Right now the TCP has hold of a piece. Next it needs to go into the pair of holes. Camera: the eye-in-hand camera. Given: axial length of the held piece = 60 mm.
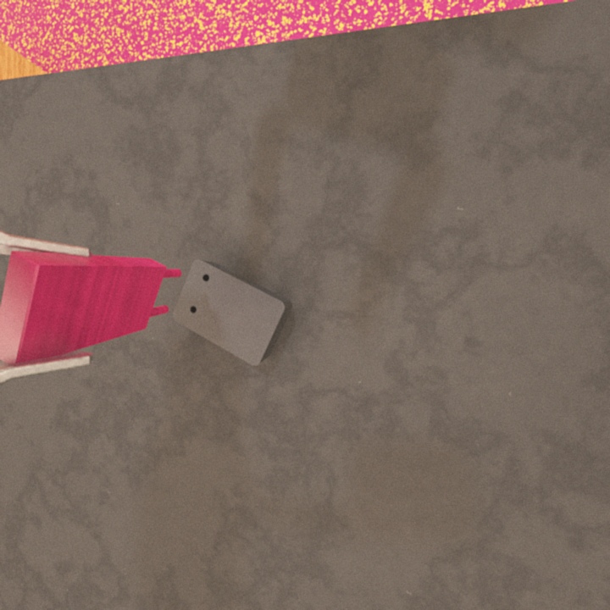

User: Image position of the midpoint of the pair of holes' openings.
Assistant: (199, 293)
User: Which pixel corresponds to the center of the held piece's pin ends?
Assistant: (172, 291)
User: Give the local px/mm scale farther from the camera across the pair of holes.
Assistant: 1.5
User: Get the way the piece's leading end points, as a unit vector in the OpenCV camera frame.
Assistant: [0.14, -0.15, 0.98]
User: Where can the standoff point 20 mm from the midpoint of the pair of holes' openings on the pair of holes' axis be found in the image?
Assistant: (173, 294)
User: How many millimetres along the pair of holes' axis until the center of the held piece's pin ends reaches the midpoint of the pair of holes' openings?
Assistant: 18.2 mm
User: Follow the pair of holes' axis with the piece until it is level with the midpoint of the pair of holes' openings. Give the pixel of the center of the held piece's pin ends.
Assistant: (195, 291)
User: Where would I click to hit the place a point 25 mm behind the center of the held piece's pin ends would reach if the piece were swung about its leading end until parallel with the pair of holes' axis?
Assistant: (125, 290)
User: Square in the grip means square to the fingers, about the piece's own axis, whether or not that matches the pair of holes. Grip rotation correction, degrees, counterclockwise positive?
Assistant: +27.3°
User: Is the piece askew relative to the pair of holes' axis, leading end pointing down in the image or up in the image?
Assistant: up
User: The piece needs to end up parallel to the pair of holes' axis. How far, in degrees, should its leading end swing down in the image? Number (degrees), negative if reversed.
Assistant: 5.8
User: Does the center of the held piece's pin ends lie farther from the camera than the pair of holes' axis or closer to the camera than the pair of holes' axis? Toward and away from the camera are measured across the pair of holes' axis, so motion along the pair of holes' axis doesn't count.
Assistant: farther
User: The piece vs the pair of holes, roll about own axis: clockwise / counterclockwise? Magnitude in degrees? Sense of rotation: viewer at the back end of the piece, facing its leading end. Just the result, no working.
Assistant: 0.9° clockwise
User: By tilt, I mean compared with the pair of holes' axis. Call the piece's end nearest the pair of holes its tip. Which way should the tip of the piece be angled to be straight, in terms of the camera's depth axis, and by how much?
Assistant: Toward the camera, 3.9°
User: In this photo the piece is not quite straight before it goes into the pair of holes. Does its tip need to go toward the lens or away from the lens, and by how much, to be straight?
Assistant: Toward the lens, 3.9°
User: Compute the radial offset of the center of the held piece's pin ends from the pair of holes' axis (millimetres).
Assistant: 2.8
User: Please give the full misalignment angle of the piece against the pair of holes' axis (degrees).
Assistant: 7.0
